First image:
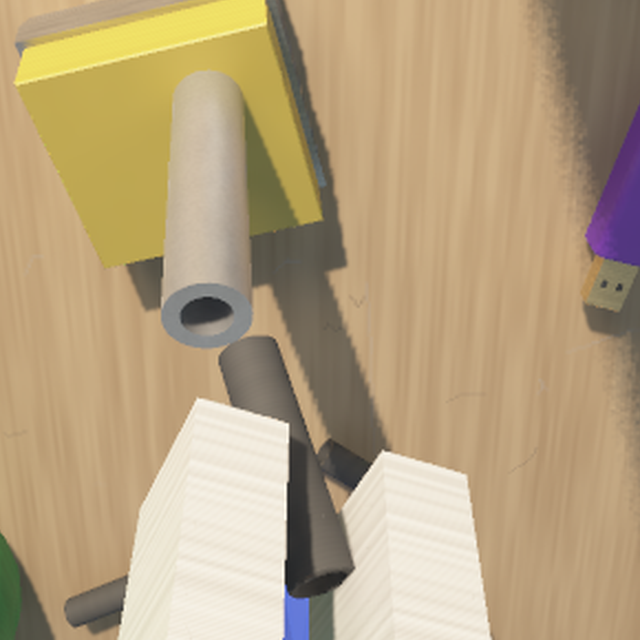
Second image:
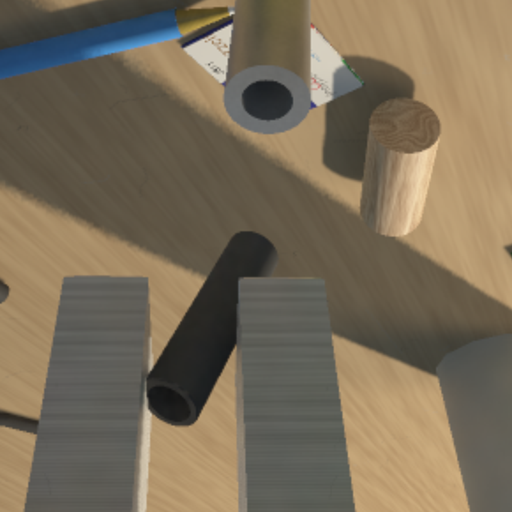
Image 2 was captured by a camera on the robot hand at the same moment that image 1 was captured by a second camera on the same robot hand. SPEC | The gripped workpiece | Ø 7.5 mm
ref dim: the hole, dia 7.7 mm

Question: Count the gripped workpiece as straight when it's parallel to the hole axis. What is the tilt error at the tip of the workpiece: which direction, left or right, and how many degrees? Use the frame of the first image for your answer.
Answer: Left, 14°

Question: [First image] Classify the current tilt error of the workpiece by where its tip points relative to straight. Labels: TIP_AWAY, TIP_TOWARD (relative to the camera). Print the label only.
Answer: TIP_TOWARD

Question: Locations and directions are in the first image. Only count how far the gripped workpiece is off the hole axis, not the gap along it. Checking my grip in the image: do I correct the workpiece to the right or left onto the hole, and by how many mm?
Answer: Left, 5 mm

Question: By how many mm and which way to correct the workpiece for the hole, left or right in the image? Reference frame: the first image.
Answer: 5 mm left

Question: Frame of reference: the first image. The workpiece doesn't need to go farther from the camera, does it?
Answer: Yes, it does.

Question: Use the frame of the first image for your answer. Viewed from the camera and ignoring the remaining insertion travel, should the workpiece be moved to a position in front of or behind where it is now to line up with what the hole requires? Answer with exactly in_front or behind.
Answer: behind

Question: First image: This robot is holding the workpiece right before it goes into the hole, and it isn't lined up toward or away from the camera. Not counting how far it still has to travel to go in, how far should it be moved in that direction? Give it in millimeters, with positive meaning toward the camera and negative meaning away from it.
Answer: -12 mm
